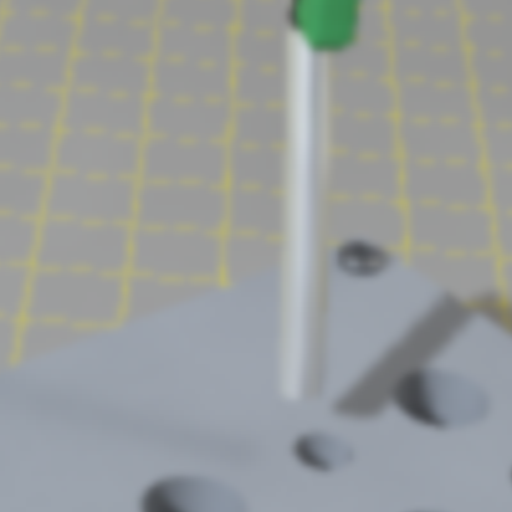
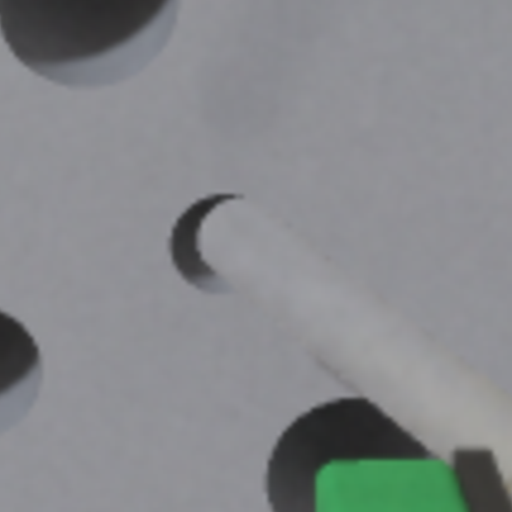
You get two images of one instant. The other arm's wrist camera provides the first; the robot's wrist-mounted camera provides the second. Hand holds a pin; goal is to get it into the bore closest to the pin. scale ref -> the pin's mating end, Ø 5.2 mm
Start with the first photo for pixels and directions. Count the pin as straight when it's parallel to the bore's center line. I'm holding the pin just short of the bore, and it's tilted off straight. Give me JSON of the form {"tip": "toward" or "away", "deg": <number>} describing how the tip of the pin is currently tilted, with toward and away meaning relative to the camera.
{"tip": "toward", "deg": 19}
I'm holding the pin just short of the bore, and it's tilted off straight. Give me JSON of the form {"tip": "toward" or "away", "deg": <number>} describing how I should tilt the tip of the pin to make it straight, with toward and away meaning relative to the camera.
{"tip": "away", "deg": 19}
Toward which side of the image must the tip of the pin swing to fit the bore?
Left
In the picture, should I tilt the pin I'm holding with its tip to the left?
Yes
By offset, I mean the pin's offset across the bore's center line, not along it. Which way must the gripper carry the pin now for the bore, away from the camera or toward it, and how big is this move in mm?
Away from the camera, 0.9 mm.
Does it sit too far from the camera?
No.
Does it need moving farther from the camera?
Yes.
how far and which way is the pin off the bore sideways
3.5 mm left
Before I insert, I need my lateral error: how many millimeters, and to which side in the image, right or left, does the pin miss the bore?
3.5 mm, left
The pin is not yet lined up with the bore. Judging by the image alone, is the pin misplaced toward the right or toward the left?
Toward the left
